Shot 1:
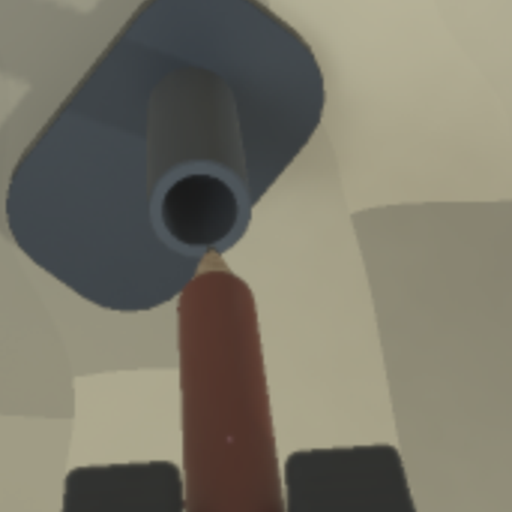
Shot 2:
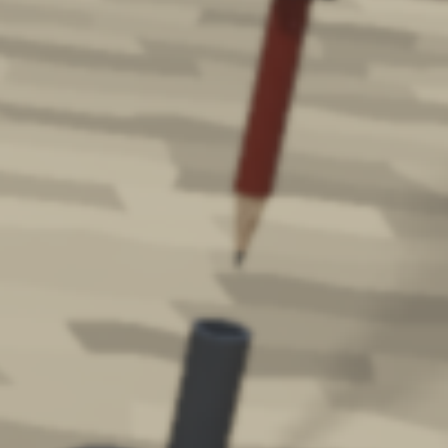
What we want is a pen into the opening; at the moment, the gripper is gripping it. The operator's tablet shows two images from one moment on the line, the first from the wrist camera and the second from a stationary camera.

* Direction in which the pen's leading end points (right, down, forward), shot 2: [-0.11, 0.91, 0.39]
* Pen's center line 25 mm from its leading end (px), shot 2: [258, 161]
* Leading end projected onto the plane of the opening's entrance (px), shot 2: [224, 329]
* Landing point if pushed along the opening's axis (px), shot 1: [207, 206]
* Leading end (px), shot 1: [211, 248]
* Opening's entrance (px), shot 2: [222, 328]
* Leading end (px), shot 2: [236, 269]
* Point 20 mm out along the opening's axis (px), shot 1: [204, 268]

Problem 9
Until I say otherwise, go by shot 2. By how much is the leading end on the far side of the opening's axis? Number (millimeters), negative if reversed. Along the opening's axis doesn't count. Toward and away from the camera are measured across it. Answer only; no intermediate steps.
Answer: -1.0

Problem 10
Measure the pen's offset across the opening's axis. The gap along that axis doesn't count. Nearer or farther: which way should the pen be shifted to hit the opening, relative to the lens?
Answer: Farther
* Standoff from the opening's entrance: 14.5 mm
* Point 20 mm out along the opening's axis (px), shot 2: [239, 244]
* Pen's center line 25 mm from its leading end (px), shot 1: [218, 333]
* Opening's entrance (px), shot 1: [199, 210]

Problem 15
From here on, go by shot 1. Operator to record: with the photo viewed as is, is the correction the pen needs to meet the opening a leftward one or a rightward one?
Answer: Leftward
